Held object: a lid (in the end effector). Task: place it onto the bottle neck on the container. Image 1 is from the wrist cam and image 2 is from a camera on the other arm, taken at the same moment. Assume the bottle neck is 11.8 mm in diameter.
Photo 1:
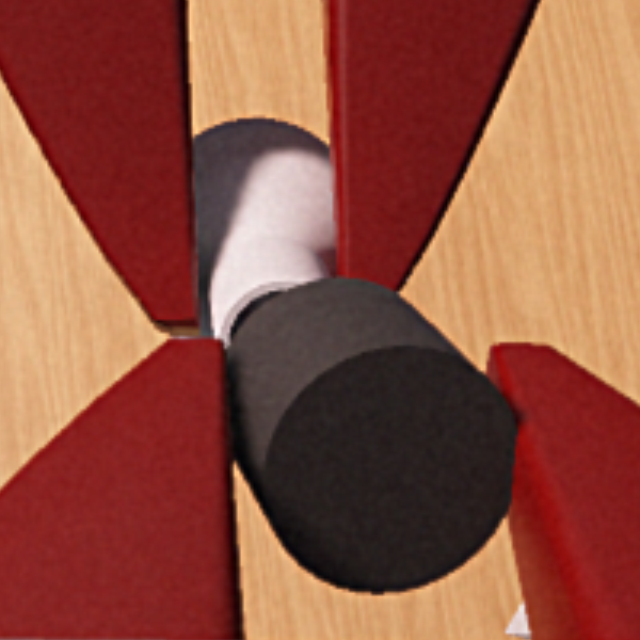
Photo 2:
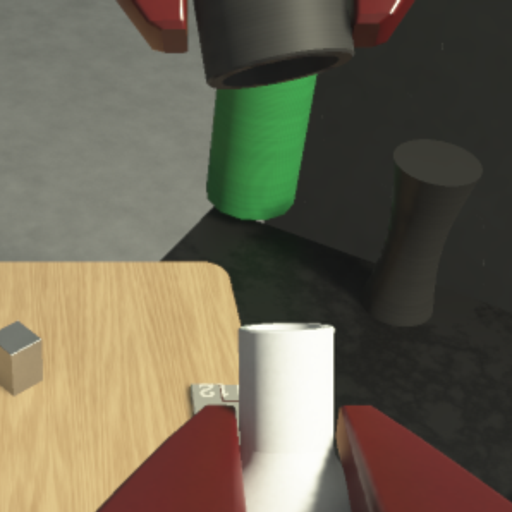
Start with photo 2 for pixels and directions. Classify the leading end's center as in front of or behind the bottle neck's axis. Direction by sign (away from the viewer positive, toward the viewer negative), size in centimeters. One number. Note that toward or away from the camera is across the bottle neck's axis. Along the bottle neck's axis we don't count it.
-0.59
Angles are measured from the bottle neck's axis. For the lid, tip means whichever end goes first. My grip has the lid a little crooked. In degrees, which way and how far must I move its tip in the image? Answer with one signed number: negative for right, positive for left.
9°
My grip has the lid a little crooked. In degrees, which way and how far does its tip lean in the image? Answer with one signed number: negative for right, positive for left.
-9°
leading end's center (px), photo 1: (329, 390)
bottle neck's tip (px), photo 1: (283, 342)
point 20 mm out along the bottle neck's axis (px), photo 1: (303, 422)
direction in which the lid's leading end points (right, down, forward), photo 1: [-0.17, -0.29, 0.94]
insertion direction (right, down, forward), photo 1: [-0.02, -0.29, 0.96]
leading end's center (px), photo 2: (280, 71)
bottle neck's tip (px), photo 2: (285, 326)
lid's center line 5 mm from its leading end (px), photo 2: (273, 25)
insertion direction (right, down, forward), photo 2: [0.02, 0.99, 0.16]
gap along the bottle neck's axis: 2.93 cm
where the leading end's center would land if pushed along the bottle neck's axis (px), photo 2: (281, 331)
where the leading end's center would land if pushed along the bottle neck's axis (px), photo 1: (295, 278)
